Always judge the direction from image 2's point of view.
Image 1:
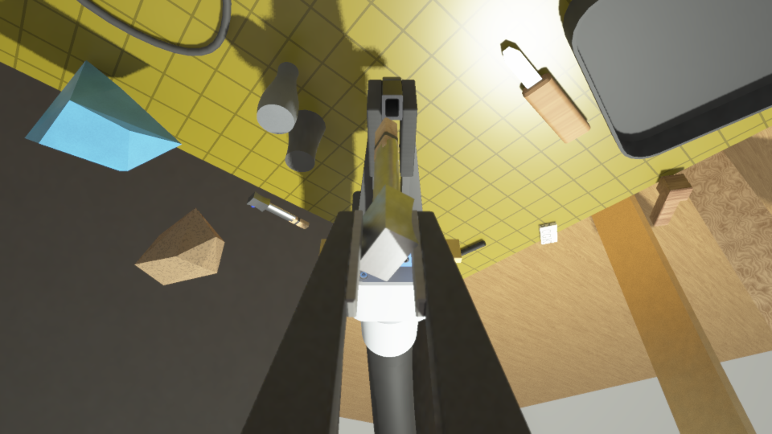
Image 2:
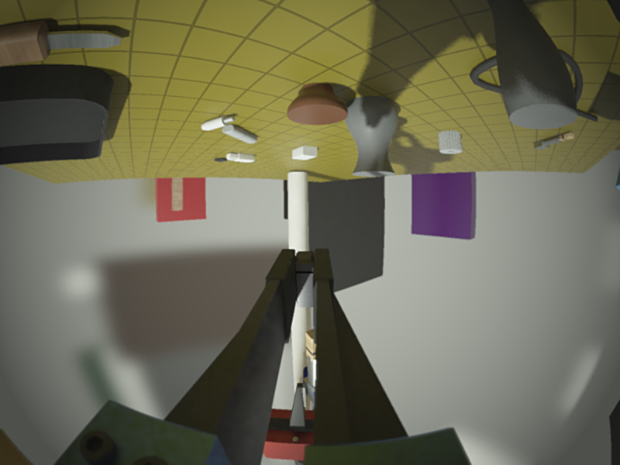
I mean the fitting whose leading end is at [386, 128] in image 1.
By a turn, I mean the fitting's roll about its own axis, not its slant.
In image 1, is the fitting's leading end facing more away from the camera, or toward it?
away

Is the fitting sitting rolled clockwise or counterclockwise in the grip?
counterclockwise
